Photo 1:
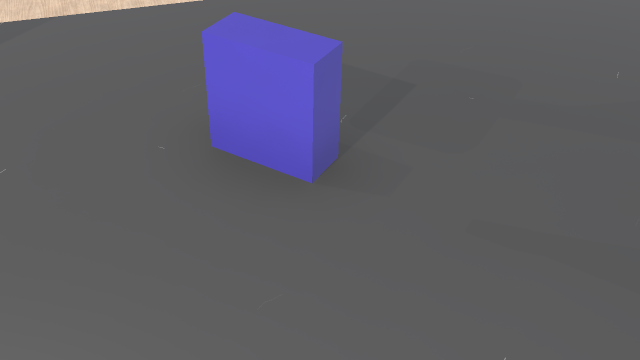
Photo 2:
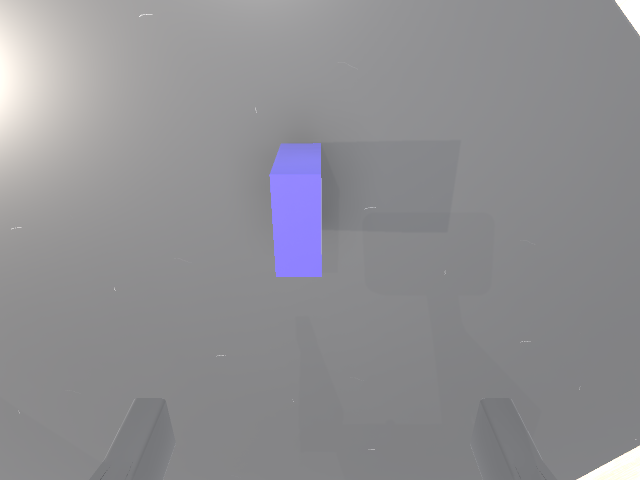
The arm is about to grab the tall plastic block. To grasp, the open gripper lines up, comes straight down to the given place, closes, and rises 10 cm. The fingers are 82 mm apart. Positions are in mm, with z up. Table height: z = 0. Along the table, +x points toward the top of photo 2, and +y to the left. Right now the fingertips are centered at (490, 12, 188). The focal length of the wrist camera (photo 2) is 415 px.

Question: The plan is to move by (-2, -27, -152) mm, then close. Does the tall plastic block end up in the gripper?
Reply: No
